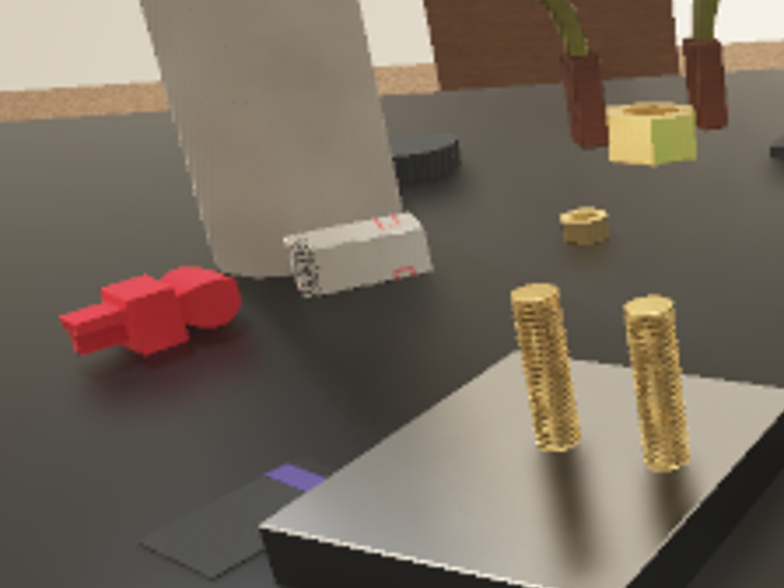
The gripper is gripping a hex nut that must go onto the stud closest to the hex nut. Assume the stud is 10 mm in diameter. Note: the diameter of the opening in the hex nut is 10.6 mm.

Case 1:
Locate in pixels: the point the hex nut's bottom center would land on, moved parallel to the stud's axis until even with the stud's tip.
(670, 301)
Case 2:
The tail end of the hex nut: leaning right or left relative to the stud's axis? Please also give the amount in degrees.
3° right
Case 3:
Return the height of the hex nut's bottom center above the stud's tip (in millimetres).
30.0
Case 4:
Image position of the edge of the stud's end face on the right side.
(672, 302)
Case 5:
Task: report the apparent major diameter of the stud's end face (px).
48
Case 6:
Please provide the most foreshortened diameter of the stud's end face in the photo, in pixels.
18
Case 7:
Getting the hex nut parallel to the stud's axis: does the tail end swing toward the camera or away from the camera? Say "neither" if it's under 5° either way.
neither
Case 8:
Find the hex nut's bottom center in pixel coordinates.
(653, 155)
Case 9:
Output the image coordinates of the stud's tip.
(648, 304)
